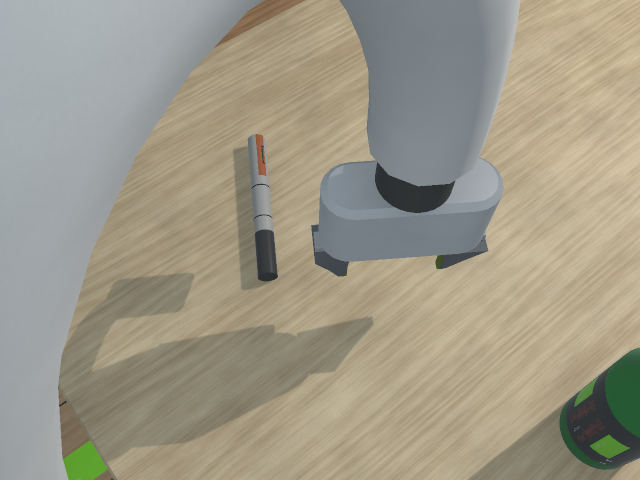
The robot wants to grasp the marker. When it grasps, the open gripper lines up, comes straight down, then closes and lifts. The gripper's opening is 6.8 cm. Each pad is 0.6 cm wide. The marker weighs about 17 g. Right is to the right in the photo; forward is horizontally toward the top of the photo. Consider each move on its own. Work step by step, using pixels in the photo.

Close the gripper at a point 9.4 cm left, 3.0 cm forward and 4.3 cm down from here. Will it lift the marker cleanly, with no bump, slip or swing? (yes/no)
Open fingertips: [227, 262] and [310, 256]
Their height above the table: 0.5 cm
Way in: clear.
The fingers overlap it by 1.1 cm from their tips.
Width at the pads: 1.5 cm
Once gripped, the pads press on it head-on.
Weight: about 17 g
Center of mass: [261, 204], 5.2 cm horizontally from the middle of where it's gripped
The pads can hold that.
Answer: yes

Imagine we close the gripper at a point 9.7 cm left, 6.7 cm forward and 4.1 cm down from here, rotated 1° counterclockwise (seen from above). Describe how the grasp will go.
Open fingertips: [227, 222] and [307, 215]
Their height above the table: 0.8 cm
Way in: clear.
The fingers overlap it by 0.8 cm from their tips.
Width at the pads: 1.6 cm
Once gripped, the pads press on it head-on.
Weight: about 17 g
Center of mass: [261, 204], 1.5 cm horizontally from the middle of where it's gripped
The pads can hold that.
Answer: It's held firmly, and lifts cleanly.

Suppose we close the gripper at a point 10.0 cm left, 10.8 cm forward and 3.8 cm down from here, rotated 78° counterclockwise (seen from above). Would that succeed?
Open fingertips: [260, 210] and [271, 146]
Their height above the table: 1.0 cm
Way in: a finger hits the marker at [262, 208].
Answer: No.
